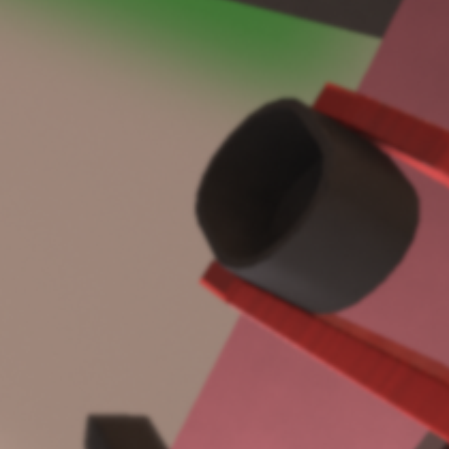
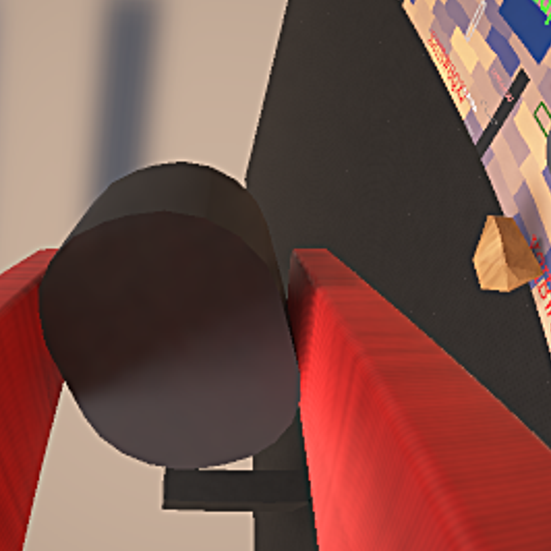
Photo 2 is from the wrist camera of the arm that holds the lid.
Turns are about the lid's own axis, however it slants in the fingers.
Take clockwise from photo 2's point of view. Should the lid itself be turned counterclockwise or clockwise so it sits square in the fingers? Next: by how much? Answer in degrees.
16° clockwise
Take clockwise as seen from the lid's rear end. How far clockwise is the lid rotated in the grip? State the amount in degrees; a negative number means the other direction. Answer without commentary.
-16
